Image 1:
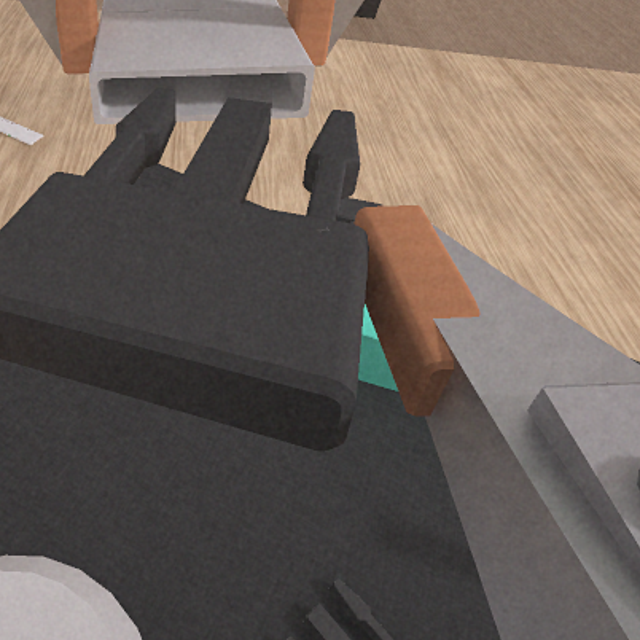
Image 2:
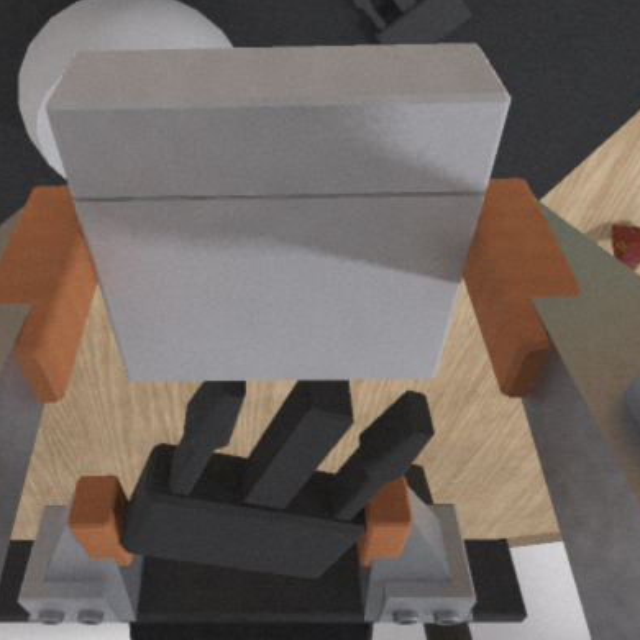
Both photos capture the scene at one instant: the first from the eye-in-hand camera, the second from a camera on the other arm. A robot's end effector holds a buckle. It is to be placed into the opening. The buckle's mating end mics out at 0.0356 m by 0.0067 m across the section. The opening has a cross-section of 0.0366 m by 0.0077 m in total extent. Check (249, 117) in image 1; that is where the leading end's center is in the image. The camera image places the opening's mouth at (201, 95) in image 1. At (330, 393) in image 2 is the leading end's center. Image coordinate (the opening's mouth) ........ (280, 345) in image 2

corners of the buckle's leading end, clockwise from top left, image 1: (155, 87), (355, 112), (348, 150), (156, 123)
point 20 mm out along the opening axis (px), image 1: (211, 156)
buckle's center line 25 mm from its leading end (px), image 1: (207, 204)
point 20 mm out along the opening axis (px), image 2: (281, 423)
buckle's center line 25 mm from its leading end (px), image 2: (271, 474)
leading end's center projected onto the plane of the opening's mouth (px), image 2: (333, 350)
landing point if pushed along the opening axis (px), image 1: (240, 89)
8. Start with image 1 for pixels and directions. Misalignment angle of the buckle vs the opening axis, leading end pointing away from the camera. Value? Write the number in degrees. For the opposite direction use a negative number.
6
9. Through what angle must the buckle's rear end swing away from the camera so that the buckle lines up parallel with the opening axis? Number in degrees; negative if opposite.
6
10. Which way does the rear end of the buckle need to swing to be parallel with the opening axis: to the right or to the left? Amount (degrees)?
20° right
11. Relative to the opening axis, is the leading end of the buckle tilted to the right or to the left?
right
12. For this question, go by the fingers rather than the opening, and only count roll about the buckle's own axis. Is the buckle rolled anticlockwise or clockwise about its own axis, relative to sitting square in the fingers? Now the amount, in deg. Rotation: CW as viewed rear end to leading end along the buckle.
0°
